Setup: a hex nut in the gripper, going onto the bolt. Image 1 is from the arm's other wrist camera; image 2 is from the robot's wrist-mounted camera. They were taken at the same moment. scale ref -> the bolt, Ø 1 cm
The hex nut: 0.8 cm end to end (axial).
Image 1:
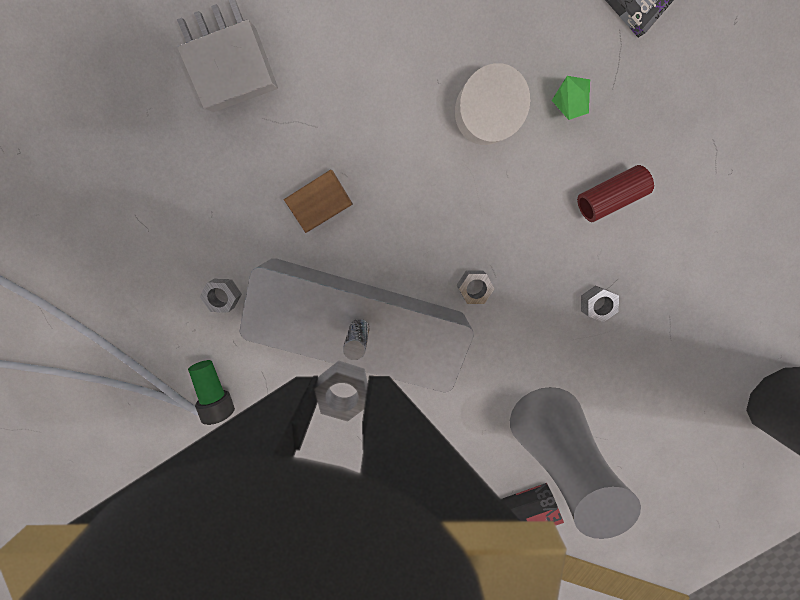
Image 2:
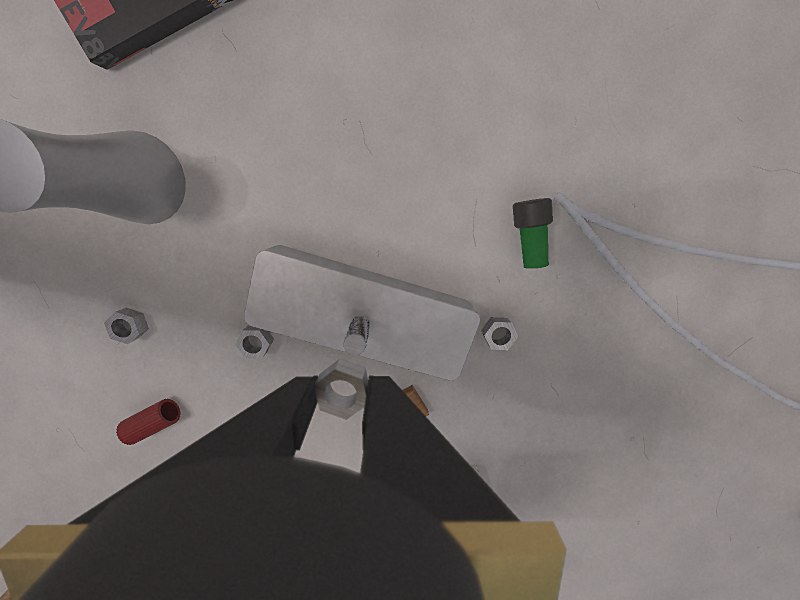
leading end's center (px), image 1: (344, 384)
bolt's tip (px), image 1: (354, 350)
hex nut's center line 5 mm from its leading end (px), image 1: (343, 391)
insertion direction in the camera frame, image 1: [-0.01, -0.30, 0.95]
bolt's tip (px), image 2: (354, 345)
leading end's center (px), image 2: (345, 382)
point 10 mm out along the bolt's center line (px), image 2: (351, 354)
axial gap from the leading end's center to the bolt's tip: 30.3 mm
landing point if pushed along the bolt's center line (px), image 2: (354, 348)
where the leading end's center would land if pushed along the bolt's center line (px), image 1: (353, 347)
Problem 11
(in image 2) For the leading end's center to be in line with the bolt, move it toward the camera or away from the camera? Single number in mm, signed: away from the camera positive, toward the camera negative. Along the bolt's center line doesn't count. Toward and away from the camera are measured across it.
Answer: -1.4
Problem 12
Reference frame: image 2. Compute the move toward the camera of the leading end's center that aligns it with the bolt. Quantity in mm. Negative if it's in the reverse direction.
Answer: 1.4
